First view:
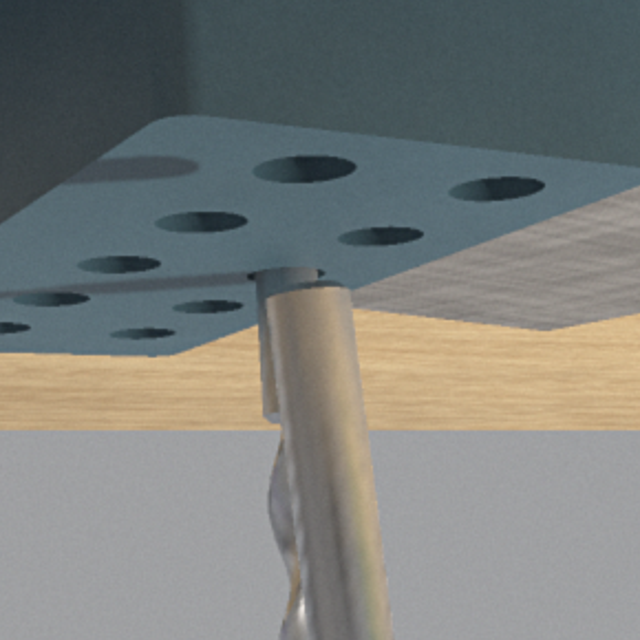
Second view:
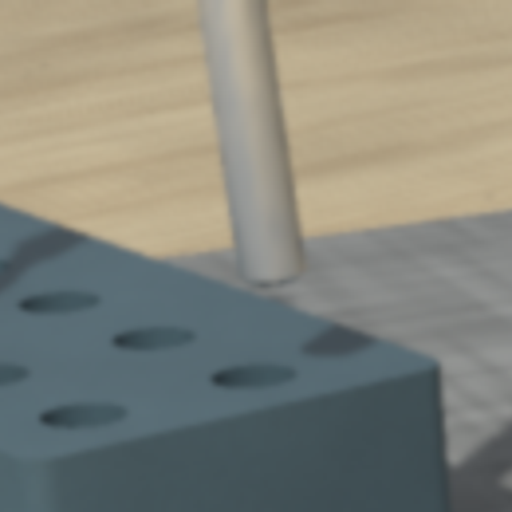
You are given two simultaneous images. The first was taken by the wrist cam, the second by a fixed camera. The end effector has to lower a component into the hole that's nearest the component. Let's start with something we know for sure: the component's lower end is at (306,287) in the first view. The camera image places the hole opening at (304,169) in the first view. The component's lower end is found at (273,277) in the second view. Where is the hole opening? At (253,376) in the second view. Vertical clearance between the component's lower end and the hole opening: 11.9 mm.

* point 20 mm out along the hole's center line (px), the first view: (316,379)
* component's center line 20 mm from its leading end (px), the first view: (334,502)
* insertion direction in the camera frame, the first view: [-0.06, -1.00, 0.05]
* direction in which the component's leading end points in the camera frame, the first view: [-0.13, -0.99, 0.02]
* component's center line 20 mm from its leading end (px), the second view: (248,109)
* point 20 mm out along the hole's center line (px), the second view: (237,208)
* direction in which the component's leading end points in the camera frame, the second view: [0.07, 0.89, 0.46]
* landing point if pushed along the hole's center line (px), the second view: (283,377)
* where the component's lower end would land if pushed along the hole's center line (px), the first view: (299,159)
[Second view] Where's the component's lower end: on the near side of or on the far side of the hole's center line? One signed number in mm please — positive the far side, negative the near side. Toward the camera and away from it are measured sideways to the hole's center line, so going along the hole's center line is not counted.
-1
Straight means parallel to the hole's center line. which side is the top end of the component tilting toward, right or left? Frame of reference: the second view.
left
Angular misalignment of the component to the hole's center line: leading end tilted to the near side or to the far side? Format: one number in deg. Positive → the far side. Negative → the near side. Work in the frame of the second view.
3
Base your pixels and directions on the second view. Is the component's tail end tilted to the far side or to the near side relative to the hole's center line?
near side
